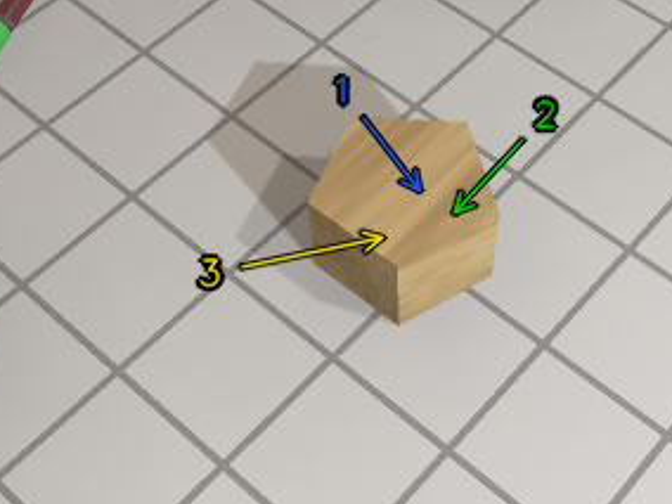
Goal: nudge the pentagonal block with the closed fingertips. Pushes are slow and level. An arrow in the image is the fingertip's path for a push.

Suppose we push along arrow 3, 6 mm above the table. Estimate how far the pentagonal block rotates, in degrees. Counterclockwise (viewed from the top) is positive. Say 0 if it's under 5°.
0
